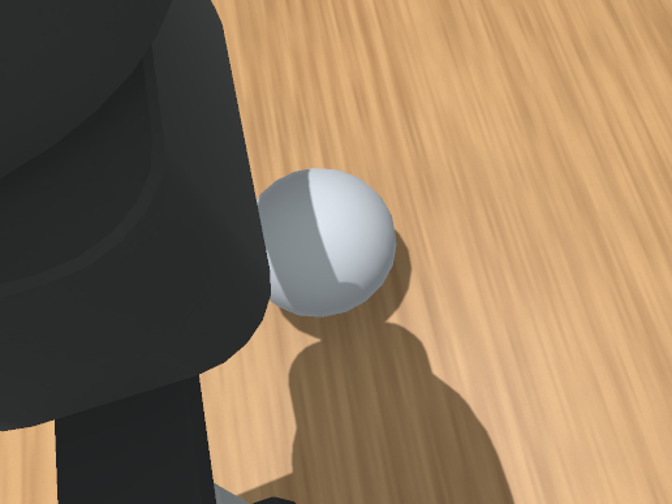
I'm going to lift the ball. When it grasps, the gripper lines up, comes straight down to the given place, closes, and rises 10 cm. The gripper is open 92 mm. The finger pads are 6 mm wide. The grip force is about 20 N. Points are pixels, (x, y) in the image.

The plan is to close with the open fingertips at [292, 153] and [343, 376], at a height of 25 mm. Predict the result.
It's held firmly, and lifts cleanly.
